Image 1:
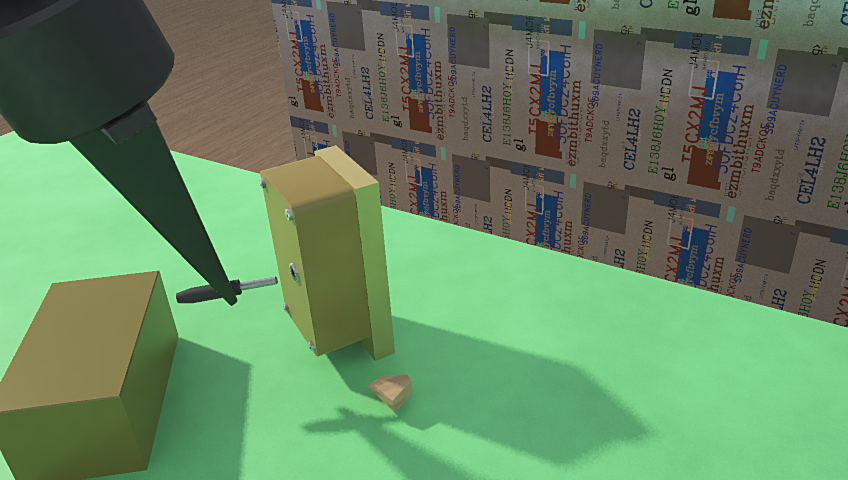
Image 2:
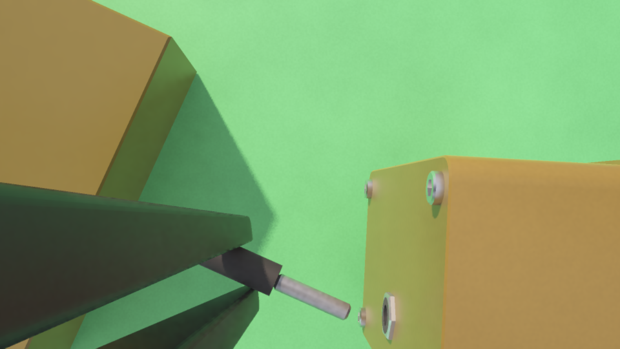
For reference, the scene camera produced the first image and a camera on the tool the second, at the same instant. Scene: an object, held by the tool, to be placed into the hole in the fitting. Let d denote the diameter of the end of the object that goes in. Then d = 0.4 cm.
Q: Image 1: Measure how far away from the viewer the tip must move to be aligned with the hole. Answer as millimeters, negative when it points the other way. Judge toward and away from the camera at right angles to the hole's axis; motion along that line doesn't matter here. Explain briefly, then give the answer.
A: Image 1: tip at (277, 280), hole at (293, 273)
Image 2: tip at (348, 313), hole at (385, 315)
Let g be the gap along the axis, d the offset away from image 1's camera, and s the offset downward in image 1
s ≈ 0.8 mm
In image 1 it looks 8.1 mm out along the axis: 0.98 g + 0.21 d = 8.1
In image 2 it looks -0.1 mm across the axis (down is positive): -0.92 d + 0.38 s = -0.1
Solving: g = 8.2 mm, d = 0.4 mm
=> -0.4

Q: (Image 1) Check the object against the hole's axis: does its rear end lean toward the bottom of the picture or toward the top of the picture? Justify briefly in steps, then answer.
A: Tip at (277, 280)
30 mm back along its center line: (214, 291)
If it were straight, that would be at (215, 300)
The difference has a component of 9.0 px toward the top of the picture
At about 2.13 px/mm, that's 9.0 / 2.13 = 4.2 mm
Its rear end leans asin(4.2 / 30) = 8° that way, so its tip points toward the bottom of the picture
=> Up

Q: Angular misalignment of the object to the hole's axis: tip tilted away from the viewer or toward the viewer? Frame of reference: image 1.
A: Toward
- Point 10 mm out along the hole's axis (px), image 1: (273, 279)
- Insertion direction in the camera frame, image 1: [0.87, -0.29, 0.39]
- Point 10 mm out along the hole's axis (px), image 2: (341, 313)
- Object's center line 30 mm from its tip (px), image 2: (227, 259)
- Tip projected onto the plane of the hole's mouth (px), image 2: (384, 314)
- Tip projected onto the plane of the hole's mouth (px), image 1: (293, 274)

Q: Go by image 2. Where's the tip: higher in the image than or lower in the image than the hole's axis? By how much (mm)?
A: Higher, 0.1 mm

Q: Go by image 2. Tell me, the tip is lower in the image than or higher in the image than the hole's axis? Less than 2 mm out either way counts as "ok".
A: ok
